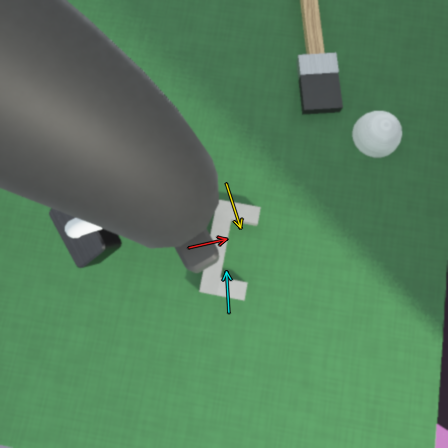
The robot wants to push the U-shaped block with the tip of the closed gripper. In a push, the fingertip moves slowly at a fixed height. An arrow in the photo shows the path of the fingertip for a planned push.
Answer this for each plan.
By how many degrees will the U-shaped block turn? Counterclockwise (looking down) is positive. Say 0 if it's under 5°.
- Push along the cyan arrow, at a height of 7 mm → 0
